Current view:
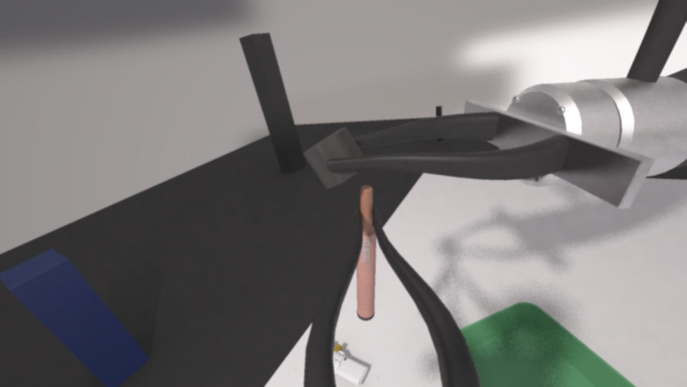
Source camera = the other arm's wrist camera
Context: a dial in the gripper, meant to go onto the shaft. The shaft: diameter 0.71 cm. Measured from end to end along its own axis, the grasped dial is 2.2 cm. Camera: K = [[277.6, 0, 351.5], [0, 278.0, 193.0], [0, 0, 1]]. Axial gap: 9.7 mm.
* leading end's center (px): (346, 174)
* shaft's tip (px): (366, 187)
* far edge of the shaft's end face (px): (366, 185)
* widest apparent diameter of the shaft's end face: 10 px
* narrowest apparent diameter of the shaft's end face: 5 px
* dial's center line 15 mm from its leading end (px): (331, 152)
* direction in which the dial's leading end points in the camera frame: [0.52, 0.81, 0.26]
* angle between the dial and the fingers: 118°
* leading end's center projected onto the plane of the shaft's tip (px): (346, 189)
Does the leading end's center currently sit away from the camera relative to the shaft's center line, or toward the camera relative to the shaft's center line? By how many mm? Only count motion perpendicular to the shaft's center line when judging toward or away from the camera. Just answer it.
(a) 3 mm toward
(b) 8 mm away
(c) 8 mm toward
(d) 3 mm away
a
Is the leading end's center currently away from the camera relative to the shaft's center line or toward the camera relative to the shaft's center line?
toward
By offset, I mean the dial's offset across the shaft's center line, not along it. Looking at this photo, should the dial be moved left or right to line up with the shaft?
It should be moved right.
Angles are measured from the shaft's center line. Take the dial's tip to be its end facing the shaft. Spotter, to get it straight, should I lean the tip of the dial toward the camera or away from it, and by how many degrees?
Away from the camera, 10°
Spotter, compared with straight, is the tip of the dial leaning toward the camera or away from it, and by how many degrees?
Toward the camera, 10°
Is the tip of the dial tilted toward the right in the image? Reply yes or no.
yes
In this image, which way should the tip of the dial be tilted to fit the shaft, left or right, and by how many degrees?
Left, 31 degrees
